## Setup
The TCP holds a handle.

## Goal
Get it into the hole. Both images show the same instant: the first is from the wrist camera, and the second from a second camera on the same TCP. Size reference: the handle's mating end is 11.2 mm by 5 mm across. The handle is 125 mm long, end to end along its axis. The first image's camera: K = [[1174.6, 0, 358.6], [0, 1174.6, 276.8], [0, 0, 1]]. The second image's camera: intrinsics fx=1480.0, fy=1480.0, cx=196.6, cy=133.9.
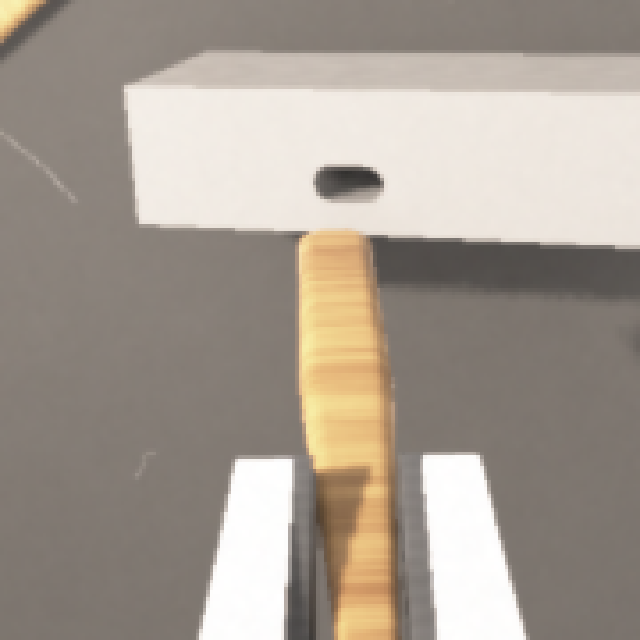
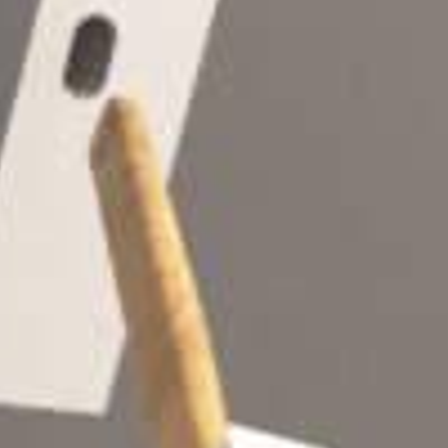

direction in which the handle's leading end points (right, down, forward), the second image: [-0.18, -0.52, 0.83]
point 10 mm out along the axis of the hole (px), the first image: (333, 199)
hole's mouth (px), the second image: (89, 57)
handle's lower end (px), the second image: (110, 117)
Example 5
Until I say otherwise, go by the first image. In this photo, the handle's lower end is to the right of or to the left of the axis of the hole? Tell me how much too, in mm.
right, 4 mm
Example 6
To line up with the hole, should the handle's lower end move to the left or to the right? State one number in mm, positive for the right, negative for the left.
-4
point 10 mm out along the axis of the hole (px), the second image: (109, 73)
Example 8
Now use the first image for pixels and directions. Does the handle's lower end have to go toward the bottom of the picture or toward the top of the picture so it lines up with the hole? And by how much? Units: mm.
up, 2 mm
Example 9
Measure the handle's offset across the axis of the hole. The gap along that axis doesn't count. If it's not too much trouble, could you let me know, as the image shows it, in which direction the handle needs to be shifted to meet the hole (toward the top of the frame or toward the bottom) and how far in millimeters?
Toward the top of the frame, 2 mm
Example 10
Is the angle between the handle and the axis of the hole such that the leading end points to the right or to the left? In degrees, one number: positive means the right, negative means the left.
-17.5
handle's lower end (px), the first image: (334, 237)
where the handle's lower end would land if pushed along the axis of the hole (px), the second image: (66, 78)
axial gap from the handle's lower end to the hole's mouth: 22 mm
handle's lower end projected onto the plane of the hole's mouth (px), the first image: (368, 199)
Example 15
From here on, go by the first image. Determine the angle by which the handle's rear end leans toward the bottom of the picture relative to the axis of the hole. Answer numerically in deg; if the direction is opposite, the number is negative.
3.6
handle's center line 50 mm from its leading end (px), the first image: (347, 391)
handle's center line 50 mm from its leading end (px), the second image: (173, 367)
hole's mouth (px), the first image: (348, 184)
